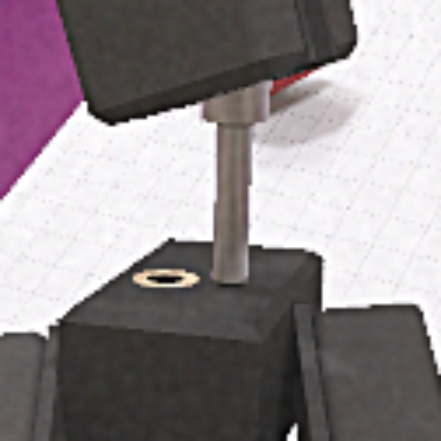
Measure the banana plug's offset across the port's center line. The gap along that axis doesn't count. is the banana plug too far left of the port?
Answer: no
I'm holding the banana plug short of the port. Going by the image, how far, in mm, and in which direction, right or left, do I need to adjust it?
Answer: 7.4 mm, left
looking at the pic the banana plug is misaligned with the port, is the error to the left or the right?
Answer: to the right
